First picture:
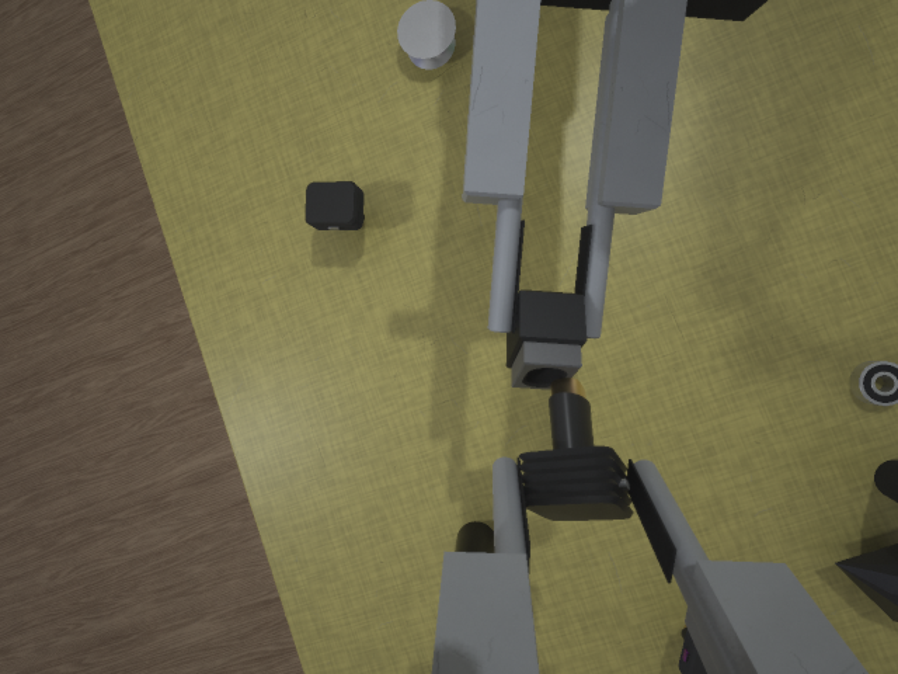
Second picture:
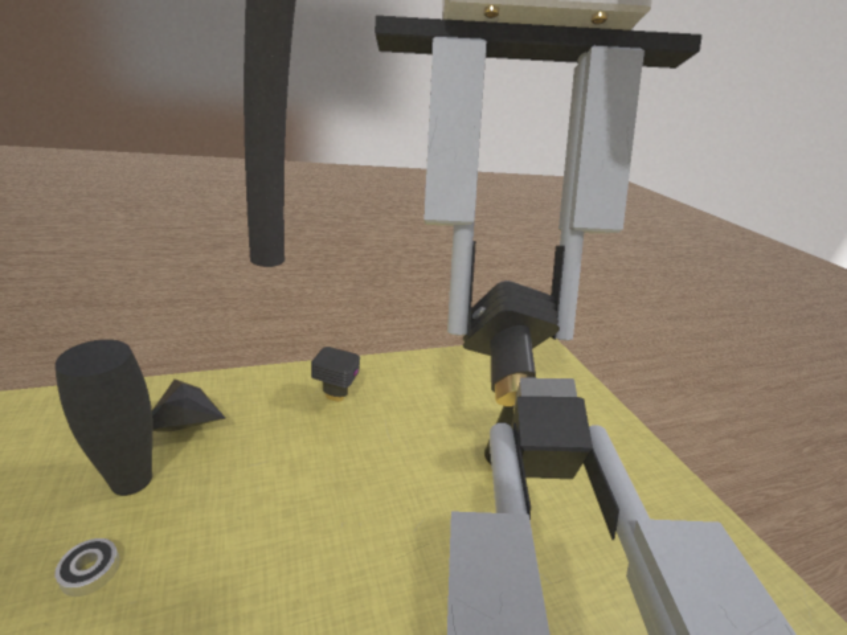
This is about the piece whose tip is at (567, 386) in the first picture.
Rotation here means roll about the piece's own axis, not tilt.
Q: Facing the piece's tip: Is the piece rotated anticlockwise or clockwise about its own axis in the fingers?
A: clockwise
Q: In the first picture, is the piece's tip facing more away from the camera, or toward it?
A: away
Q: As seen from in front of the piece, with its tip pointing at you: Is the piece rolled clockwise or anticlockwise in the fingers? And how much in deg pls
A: 24° clockwise
